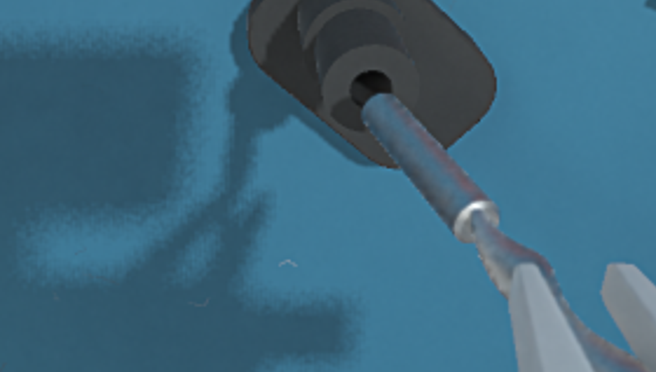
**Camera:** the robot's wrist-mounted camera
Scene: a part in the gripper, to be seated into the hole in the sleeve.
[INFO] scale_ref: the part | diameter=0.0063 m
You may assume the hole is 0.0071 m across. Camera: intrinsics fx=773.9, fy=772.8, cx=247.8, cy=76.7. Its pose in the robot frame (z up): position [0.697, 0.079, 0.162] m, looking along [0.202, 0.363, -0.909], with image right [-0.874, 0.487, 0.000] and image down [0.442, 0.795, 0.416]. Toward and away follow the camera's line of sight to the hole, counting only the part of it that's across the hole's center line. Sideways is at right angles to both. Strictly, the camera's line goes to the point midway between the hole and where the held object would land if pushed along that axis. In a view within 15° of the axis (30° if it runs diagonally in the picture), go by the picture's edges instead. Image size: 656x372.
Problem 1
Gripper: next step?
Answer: Tilt the part's rear end 14° to the left and 8° toward the viewer, pivoting on its leading end. Move the part 0.7 mm away from the viewer. Then push it straight in.

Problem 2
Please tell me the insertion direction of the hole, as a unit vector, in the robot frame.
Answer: [0.00, 0.00, -1.00]

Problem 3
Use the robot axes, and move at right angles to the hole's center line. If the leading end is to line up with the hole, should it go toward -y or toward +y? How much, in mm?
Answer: 0.7 mm +y

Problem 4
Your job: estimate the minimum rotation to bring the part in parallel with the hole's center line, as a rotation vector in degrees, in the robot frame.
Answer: [10, 12, 0]

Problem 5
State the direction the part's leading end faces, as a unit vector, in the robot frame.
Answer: [0.21, -0.17, -0.96]

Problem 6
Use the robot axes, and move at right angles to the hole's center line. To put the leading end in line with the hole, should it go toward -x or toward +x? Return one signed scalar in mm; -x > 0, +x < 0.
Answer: -0.3
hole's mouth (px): (371, 89)
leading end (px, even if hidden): (379, 109)
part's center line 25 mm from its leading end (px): (460, 203)
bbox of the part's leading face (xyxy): [363, 94, 394, 123]
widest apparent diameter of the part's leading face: 33 px
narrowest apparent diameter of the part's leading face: 26 px
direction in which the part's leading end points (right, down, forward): [-0.27, -0.44, 0.86]
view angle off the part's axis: 39°
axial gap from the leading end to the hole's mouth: 8.5 mm
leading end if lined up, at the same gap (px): (379, 113)
